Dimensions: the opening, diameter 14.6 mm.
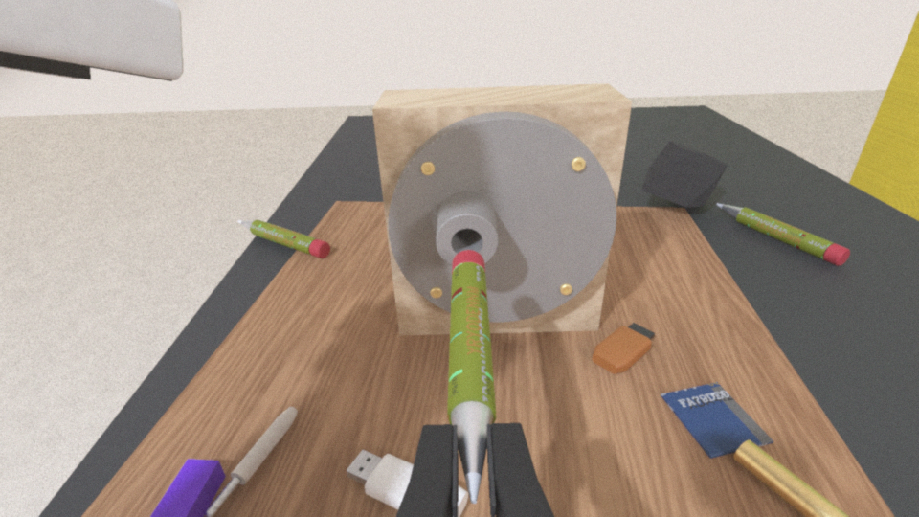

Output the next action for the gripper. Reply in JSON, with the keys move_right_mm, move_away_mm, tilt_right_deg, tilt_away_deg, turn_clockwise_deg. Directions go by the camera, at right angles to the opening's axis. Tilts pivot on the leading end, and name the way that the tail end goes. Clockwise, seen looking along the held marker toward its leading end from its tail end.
{"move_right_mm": -0.4, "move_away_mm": 0.0, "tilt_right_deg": 0, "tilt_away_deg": 0, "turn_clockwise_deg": 0}
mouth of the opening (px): [467, 242]
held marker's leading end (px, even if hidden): [468, 262]
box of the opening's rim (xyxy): [451, 228, 483, 256]
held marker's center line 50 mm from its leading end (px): [470, 340]
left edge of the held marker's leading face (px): [454, 263]
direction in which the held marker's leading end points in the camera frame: [0.00, -0.51, 0.86]
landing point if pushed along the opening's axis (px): [467, 242]
